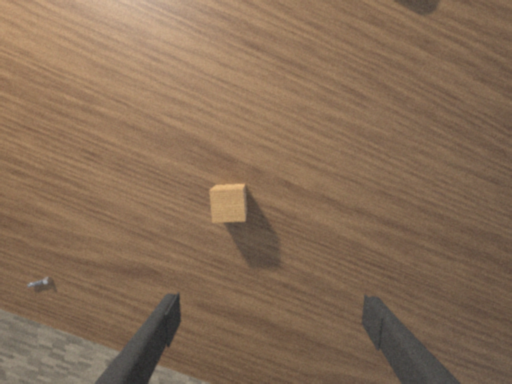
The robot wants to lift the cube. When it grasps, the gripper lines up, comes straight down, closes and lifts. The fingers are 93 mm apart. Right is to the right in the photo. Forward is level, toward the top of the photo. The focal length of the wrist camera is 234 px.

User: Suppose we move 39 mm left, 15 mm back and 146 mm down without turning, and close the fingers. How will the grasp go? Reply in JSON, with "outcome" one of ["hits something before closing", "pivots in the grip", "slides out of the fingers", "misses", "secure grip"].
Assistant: {"outcome": "misses"}

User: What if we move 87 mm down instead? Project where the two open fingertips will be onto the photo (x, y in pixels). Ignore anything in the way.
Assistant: [213, 241] and [319, 242]

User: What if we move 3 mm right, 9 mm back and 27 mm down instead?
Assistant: [199, 292] and [347, 294]

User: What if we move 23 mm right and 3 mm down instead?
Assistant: [226, 303] and [405, 306]

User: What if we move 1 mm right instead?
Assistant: [182, 306] and [365, 309]

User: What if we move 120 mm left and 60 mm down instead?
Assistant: [52, 253] and [171, 255]

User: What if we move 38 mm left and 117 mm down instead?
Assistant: [181, 229] and [273, 230]

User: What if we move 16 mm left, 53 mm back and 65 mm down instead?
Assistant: [190, 311] and [303, 313]

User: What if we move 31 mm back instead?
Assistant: [183, 357] and [357, 360]
